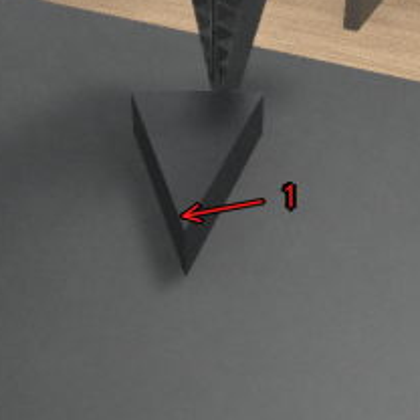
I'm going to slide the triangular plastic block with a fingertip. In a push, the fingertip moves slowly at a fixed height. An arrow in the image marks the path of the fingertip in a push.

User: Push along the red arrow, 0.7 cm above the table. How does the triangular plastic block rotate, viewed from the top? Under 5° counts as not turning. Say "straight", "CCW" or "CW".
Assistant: CW
